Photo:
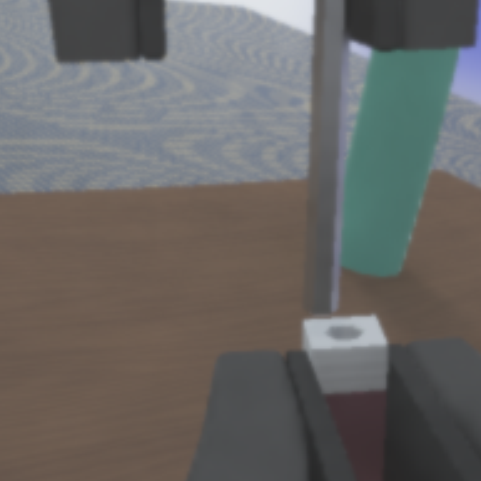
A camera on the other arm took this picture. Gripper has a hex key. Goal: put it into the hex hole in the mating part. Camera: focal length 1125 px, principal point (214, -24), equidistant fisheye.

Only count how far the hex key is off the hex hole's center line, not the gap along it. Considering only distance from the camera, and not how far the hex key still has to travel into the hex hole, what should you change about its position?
Move it farther from the camera
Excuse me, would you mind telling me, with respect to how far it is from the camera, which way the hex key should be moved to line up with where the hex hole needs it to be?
Farther from the camera
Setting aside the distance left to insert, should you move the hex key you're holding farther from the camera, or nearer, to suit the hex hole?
Farther
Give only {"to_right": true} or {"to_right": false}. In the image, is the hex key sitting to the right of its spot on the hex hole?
{"to_right": false}
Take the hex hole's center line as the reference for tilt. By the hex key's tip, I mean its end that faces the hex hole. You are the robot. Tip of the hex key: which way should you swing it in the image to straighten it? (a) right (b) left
a
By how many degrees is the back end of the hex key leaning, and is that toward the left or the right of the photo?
2°, toward the right.
